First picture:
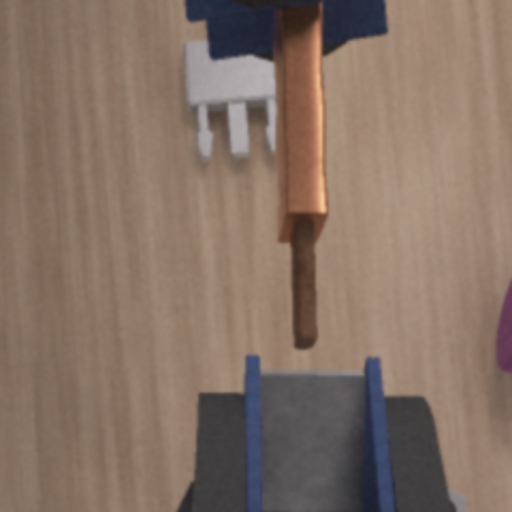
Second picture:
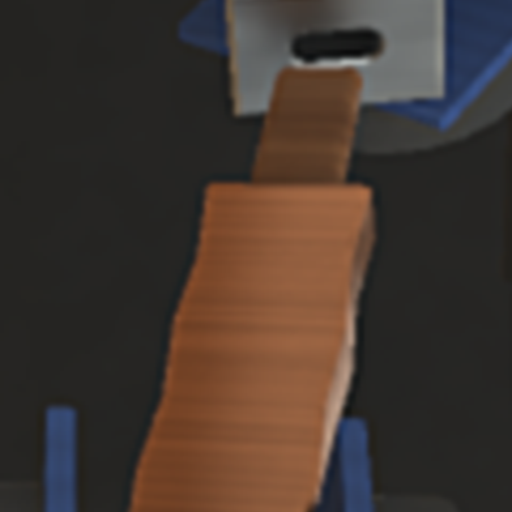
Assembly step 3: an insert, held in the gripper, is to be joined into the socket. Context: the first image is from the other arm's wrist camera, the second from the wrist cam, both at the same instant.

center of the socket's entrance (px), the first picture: (306, 371)
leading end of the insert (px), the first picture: (305, 343)
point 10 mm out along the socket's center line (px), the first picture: (308, 261)
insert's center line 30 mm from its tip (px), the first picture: (297, 44)
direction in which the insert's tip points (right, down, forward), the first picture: [0.01, 0.98, -0.19]
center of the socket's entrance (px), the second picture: (336, 47)
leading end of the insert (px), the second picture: (319, 77)
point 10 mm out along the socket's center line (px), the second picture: (348, 161)
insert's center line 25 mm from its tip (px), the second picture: (249, 407)
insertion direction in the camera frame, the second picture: [0.04, -0.73, 0.68]
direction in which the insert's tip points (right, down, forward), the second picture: [0.22, -0.75, 0.63]
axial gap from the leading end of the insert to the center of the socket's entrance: 3 mm
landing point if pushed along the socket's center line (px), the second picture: (316, 50)
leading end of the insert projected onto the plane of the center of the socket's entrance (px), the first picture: (304, 371)
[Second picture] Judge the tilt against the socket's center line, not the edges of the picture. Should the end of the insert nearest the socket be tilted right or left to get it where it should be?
left
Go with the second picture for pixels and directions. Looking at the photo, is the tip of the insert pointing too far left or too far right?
It's pointing too far right.
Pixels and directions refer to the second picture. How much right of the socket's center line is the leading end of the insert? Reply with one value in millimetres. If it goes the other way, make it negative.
-1
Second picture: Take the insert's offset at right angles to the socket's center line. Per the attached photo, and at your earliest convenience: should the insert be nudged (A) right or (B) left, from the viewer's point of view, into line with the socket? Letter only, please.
A
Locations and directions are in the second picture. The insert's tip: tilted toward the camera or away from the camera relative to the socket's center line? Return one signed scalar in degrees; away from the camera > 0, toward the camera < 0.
-1
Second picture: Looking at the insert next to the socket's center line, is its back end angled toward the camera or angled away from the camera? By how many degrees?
away, 1°
